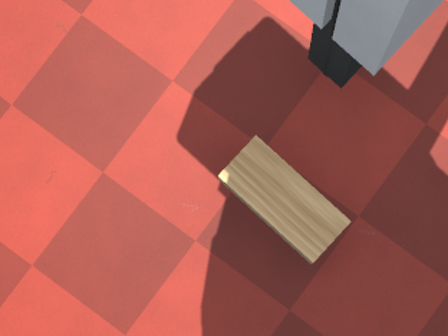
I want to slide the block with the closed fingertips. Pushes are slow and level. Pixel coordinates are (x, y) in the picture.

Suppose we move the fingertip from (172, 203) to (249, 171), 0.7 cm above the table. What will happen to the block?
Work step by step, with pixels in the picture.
In the picture, it goes mostly right.
The center of mass is at (284, 200).
The push's line passes above the center of mass.
Pushing right, above the center of mass, turns it clockwise.
Answer: It slides, and turns clockwise by about 40° (seen from above).
